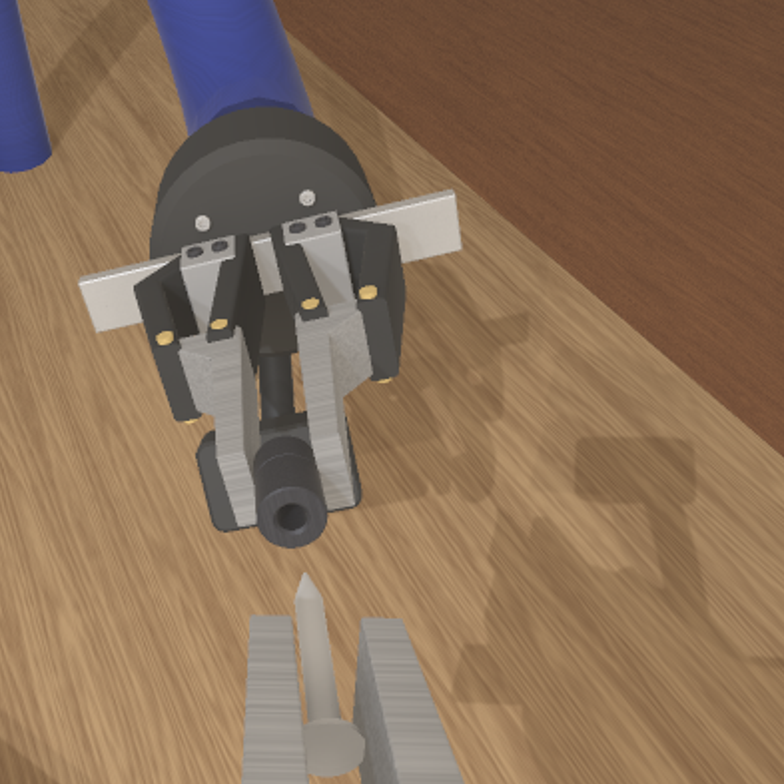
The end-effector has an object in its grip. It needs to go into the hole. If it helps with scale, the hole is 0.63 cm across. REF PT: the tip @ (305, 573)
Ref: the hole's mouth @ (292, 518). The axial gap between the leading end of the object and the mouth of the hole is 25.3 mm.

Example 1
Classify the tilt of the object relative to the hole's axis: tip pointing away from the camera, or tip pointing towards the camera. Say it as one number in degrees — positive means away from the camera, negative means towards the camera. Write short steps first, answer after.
If it were straight, the object would be seen about 35° from end-on
It's seen about 39° from end-on
Its tail end leans 39 - 35 = 4° away from the camera, so its tip points towards the camera
Answer: -4
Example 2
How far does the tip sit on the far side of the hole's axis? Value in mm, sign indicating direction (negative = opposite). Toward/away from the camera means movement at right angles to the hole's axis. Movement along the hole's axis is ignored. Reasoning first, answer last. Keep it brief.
Tip at (305, 573), hole at (292, 518)
Gap along the axis ≈ 25.3 mm
Pushed straight in, it lands at (295, 501)
Its miss has a component of 16.8 px towards the camera
Scale that way ≈ 4.29 px/mm
Offset = 16.8 / 4.29 = 3.9 mm
Answer: -3.9
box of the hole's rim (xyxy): [276, 505, 307, 532]
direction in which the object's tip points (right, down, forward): [0.00, -0.47, 0.88]
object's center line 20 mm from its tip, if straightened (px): (315, 647)
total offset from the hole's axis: 4.1 mm
